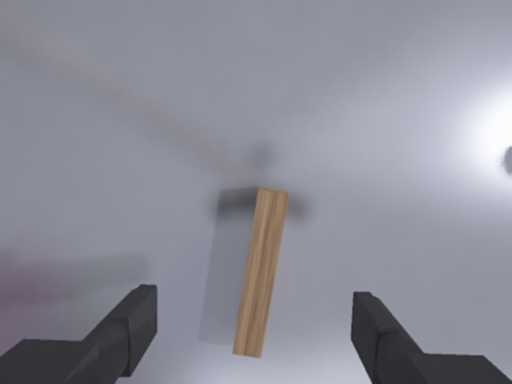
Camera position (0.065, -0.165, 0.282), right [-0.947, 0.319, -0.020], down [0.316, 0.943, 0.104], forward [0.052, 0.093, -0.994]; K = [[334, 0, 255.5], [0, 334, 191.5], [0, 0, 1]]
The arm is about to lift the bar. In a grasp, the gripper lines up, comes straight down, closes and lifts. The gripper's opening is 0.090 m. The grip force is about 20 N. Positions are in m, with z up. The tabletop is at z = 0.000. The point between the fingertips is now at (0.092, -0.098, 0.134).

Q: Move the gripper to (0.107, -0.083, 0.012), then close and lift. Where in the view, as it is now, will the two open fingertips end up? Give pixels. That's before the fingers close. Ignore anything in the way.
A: (192, 265) and (300, 269)

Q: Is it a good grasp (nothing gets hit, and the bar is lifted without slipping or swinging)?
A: Yes
